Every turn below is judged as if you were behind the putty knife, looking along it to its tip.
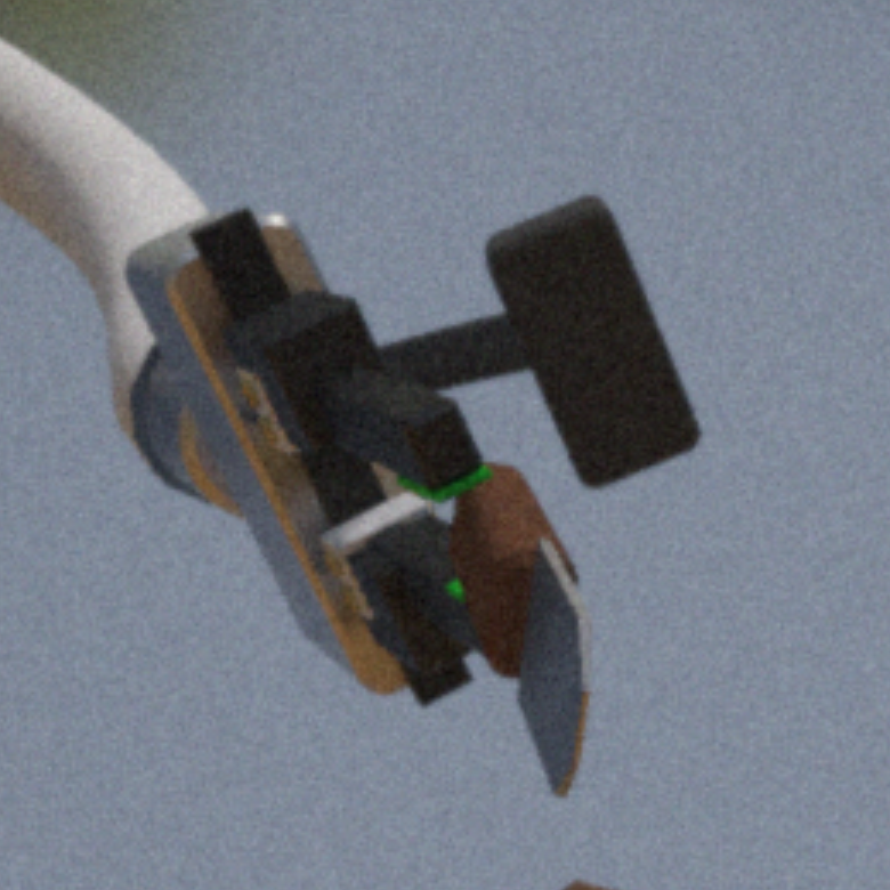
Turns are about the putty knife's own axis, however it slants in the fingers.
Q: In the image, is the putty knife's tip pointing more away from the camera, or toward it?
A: toward

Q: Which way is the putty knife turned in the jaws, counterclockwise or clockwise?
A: counterclockwise

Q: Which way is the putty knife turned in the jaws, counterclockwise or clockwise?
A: counterclockwise
